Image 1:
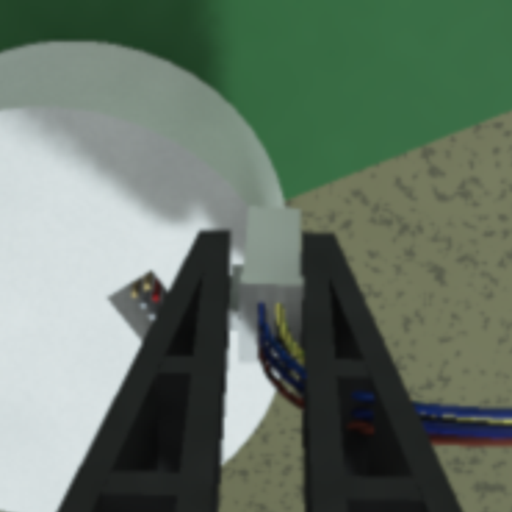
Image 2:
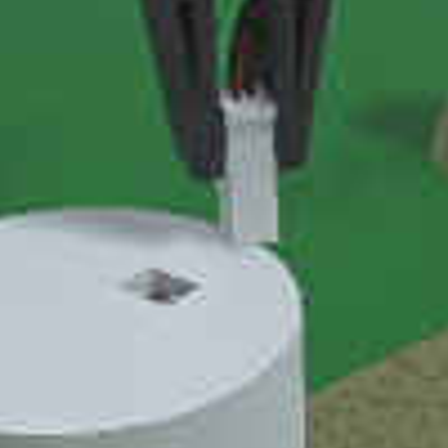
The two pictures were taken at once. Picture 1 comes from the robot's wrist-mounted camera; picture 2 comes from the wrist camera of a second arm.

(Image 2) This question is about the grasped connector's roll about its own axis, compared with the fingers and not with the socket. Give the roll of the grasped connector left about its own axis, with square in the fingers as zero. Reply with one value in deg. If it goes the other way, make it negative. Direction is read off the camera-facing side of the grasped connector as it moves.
1
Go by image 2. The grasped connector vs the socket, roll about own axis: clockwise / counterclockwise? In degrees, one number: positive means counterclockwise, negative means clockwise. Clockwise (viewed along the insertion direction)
-36
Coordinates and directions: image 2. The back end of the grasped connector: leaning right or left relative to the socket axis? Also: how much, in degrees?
1 degree left
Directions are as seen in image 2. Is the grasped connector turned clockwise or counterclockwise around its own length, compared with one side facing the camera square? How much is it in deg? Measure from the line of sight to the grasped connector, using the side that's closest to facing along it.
Hard to tell from this view: somewhere between 11 degrees clockwise and 24 degrees counterclockwise. A closer look or another angle would help.
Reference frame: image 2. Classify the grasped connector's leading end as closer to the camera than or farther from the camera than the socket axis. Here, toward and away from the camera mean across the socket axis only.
Farther
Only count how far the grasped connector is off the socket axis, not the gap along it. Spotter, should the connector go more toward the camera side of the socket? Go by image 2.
Yes
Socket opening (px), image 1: (149, 309)
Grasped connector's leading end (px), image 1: (273, 236)
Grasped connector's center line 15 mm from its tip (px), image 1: (270, 296)
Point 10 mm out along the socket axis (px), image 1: (141, 354)
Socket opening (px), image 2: (158, 286)
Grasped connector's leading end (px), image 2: (249, 233)
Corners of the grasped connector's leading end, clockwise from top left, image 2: (220, 224), (263, 218), (279, 242), (234, 248)
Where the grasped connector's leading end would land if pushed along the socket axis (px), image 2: (249, 235)
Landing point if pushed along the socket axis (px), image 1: (273, 235)
